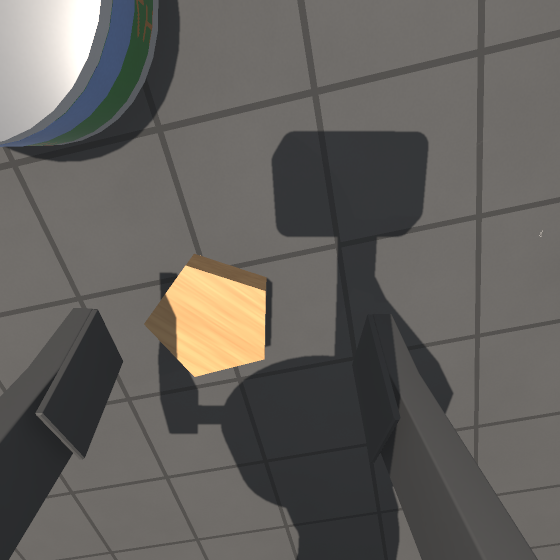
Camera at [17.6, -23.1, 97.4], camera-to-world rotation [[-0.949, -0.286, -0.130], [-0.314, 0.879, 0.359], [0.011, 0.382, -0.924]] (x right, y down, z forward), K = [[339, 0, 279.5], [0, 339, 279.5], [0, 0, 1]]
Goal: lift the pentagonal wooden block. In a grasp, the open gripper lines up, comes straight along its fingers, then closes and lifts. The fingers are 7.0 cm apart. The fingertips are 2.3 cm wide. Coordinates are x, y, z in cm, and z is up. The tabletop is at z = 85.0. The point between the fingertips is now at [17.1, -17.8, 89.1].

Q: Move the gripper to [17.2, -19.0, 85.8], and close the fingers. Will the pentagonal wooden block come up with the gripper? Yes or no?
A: No

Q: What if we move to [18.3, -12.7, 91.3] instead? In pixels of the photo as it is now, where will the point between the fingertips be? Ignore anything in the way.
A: [133, 524]

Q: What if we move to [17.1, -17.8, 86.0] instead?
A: [245, 294]

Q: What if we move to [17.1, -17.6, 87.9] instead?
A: [238, 324]

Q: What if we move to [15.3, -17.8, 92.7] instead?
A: [304, 463]

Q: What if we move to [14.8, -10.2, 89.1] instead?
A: [240, 521]
